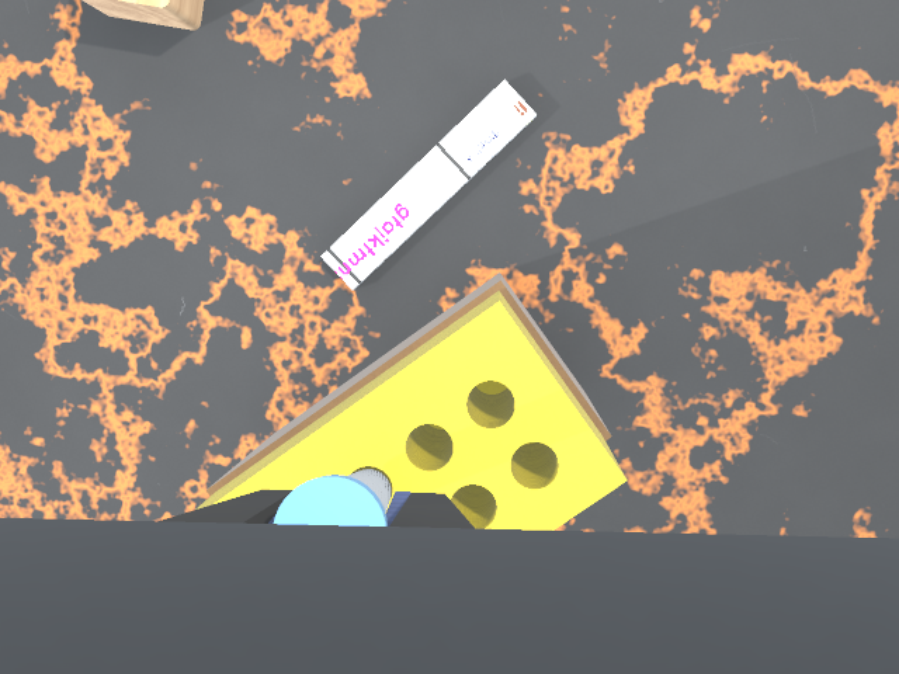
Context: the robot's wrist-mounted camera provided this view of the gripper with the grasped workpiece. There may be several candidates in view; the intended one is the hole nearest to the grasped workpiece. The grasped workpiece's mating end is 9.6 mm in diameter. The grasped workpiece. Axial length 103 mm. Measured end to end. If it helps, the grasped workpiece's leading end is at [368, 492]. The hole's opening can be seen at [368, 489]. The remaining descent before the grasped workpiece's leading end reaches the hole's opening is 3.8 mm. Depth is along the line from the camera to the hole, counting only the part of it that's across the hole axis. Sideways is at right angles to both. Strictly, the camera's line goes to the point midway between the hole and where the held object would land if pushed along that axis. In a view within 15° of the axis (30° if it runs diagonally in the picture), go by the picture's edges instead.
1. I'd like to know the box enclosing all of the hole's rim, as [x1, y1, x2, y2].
[345, 466, 392, 512]
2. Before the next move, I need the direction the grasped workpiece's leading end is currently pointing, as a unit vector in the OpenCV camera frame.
[-0.05, 0.12, 0.99]
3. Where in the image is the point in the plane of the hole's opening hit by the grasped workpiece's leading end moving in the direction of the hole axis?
[370, 487]
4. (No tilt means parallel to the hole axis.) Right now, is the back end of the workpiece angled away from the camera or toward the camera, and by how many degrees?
Toward the camera, 14 degrees
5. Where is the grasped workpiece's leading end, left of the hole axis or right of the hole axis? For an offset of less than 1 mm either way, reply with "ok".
ok
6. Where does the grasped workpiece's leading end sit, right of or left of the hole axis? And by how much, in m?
0.000 m
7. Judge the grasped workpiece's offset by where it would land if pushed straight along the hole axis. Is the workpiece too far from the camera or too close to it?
Too close to the camera, by 1 mm.
